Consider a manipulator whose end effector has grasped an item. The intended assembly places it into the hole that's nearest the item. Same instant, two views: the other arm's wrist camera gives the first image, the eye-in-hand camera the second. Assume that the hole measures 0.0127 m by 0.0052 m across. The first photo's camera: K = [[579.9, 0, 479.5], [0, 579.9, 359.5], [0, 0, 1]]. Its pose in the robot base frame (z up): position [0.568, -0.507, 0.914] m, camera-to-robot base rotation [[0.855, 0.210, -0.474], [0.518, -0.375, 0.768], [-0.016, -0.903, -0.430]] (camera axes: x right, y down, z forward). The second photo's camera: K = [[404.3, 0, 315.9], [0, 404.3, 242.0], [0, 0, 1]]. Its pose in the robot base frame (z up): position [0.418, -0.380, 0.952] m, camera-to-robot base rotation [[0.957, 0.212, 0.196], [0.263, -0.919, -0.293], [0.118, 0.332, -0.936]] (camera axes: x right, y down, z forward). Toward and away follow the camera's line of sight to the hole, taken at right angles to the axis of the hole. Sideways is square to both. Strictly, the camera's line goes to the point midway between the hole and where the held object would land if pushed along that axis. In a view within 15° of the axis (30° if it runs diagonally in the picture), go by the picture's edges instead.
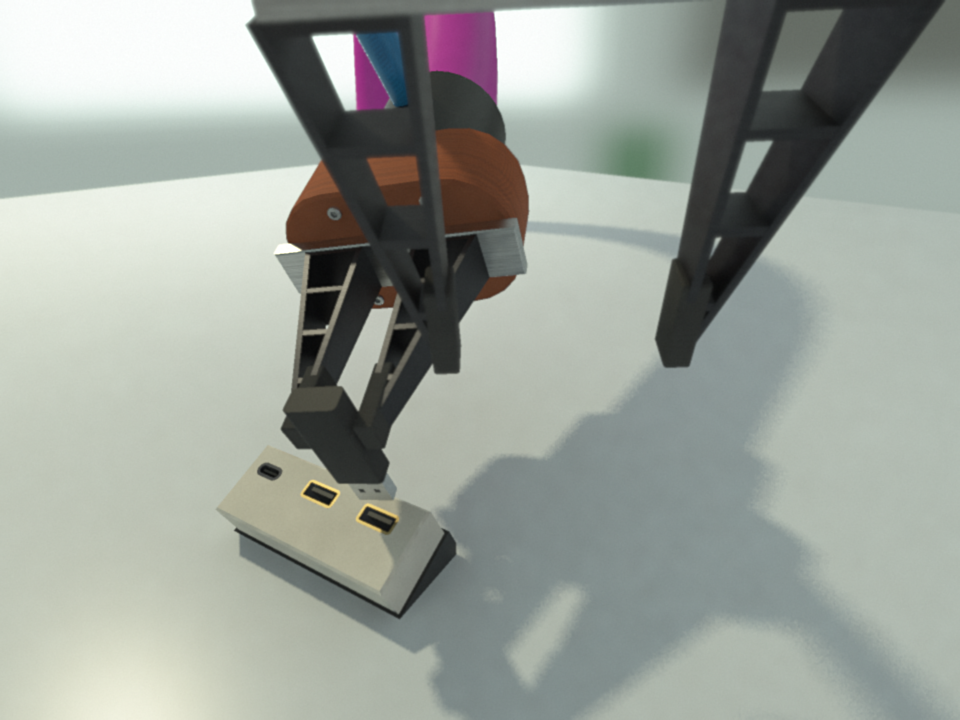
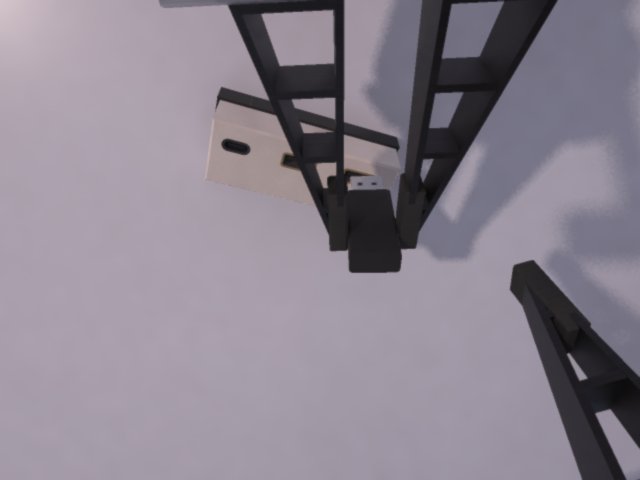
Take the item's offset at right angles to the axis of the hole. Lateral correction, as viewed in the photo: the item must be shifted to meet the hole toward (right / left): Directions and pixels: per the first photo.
Left

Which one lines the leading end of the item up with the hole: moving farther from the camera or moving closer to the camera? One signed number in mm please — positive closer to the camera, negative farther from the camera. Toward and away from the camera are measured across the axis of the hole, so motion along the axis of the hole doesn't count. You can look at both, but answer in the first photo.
1.4

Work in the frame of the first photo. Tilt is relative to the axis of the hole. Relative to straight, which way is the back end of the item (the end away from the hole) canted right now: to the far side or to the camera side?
Far side

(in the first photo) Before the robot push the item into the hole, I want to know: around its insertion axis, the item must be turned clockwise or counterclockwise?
Clockwise

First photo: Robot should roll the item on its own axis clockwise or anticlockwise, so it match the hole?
clockwise

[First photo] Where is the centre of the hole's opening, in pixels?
(377, 519)

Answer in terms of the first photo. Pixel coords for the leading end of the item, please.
(378, 494)

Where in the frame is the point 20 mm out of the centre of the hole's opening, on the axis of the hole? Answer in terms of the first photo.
(352, 487)

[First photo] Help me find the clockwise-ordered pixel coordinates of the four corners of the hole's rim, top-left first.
(366, 505), (397, 518), (388, 533), (357, 519)

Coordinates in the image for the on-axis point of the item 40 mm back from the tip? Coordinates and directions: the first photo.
(323, 414)

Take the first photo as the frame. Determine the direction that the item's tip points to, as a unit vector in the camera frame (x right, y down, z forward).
[0.25, 0.69, 0.68]

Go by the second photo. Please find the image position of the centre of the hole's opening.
(358, 178)

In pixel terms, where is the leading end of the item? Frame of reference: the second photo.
(365, 180)

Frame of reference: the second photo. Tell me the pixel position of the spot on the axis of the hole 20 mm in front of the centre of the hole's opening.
(361, 209)

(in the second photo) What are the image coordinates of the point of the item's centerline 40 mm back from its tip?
(373, 249)

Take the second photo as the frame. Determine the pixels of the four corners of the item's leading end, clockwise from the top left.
(350, 176), (381, 175), (381, 185), (350, 185)

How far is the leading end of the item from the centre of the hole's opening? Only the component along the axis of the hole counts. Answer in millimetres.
8.0 mm

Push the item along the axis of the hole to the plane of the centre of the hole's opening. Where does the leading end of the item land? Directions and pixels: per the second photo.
(364, 169)

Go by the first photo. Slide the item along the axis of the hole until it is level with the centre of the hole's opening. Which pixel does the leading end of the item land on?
(387, 506)

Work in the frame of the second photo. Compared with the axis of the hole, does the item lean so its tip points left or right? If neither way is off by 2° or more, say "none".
none
